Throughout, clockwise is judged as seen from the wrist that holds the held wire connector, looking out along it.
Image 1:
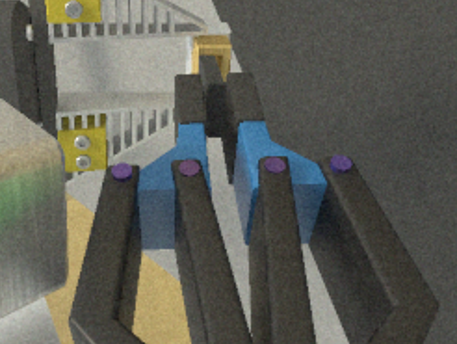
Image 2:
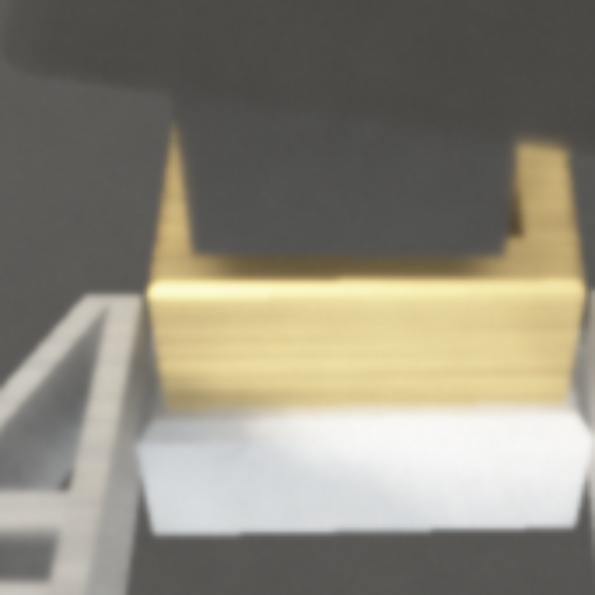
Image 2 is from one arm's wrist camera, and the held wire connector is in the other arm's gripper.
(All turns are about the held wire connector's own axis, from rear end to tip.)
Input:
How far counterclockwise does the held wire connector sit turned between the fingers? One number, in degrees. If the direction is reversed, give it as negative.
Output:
-3
